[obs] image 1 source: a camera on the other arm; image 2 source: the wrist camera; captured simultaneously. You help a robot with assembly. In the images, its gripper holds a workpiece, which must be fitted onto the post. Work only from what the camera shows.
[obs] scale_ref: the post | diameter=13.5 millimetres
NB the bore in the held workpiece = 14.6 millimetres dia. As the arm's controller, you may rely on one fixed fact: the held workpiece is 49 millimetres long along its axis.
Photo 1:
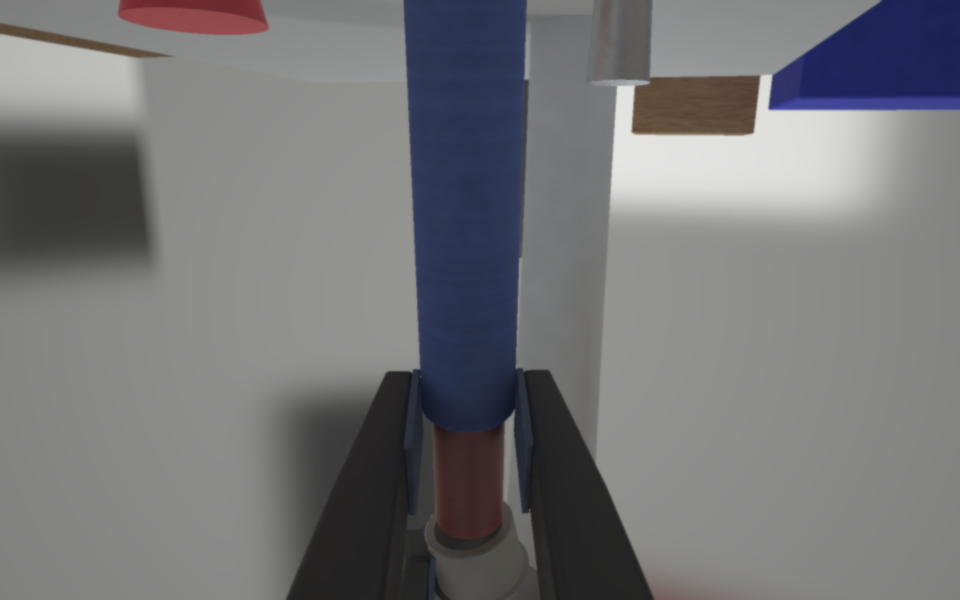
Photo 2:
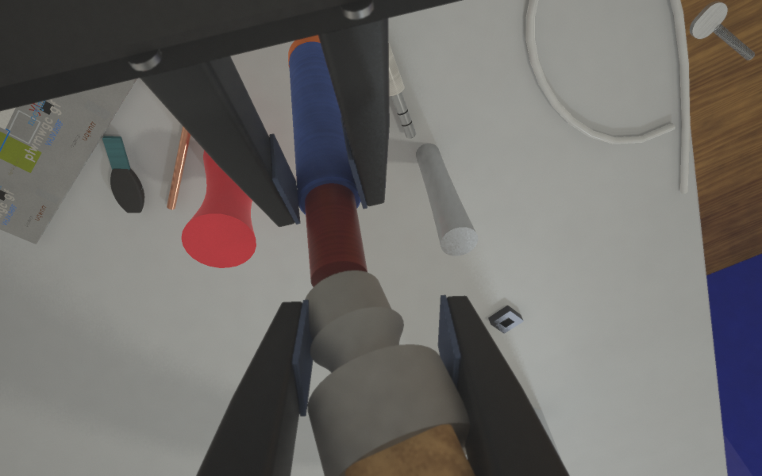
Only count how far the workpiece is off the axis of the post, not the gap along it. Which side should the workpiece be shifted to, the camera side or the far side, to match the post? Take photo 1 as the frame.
The camera side, 1.7 mm.

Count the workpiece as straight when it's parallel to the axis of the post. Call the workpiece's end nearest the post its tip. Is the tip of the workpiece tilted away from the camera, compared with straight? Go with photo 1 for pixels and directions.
Yes

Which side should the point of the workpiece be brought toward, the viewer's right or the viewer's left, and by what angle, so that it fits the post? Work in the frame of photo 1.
The viewer's right, 12°

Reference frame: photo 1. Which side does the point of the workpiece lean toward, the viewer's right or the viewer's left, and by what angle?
The viewer's left, 12°

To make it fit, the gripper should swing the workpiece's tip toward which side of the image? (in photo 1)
Right
